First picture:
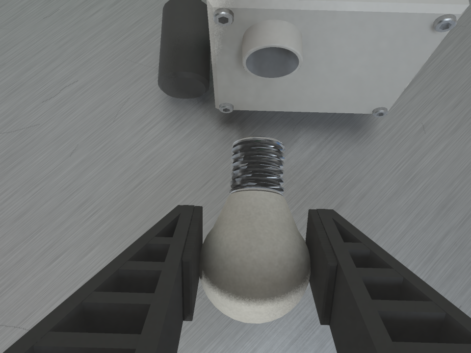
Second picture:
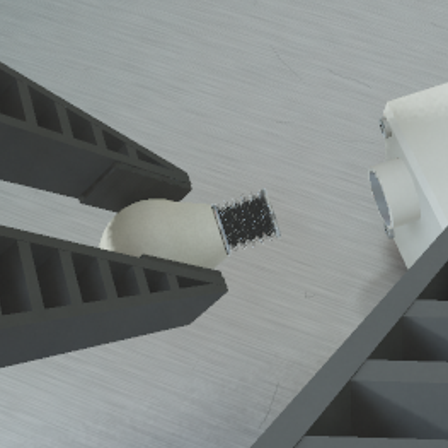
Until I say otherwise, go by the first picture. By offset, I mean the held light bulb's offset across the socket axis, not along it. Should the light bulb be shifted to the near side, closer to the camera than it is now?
No
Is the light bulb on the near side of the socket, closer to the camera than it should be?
Yes
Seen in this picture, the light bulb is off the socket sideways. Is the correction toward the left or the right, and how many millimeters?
Toward the right, 4.4 mm
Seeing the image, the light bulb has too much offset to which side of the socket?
The left
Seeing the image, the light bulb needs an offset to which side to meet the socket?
The right
